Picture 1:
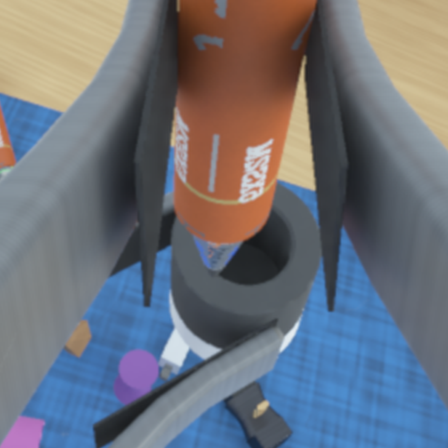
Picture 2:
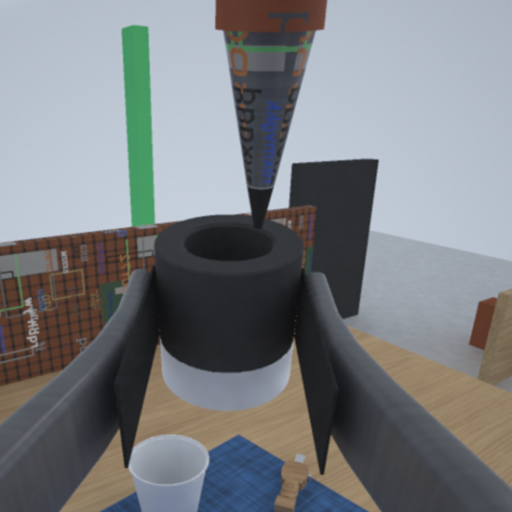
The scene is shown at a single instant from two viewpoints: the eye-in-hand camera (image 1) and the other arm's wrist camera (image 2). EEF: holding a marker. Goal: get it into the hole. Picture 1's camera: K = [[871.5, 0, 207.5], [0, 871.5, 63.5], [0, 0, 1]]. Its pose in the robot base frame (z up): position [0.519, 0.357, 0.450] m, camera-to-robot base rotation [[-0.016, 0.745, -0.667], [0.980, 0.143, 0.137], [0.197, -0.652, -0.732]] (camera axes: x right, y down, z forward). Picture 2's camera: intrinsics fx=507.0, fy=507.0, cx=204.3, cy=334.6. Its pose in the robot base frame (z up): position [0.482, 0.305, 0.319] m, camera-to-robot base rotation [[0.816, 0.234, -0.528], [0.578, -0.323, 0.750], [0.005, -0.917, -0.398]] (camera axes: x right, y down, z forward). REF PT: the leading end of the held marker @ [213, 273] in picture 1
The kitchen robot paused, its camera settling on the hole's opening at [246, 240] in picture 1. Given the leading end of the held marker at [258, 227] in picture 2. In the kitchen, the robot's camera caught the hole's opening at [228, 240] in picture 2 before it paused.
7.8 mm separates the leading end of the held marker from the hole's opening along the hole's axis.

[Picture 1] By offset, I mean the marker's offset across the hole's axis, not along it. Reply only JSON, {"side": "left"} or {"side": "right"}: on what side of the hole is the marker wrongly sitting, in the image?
{"side": "left"}
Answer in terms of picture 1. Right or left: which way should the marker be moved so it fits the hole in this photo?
right
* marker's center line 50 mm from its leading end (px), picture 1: [229, 139]
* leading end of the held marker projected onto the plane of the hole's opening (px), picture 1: [211, 289]
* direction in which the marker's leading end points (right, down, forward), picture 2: [0.01, 0.83, 0.56]
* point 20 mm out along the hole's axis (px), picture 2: [230, 142]
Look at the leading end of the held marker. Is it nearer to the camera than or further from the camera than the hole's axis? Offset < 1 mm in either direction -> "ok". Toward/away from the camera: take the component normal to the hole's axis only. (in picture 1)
nearer
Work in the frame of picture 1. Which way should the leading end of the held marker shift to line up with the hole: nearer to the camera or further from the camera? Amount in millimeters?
further, 12 mm
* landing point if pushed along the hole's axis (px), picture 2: [255, 265]
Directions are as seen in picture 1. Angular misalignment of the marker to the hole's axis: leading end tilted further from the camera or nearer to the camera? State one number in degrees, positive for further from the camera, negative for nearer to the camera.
0
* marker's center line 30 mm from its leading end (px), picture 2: [268, 38]
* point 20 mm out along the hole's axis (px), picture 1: [255, 195]
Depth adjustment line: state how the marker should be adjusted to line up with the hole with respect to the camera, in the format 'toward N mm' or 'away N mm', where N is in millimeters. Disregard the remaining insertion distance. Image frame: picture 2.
away 12 mm
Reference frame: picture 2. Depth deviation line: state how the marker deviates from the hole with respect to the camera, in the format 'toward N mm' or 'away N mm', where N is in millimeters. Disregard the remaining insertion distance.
toward 12 mm
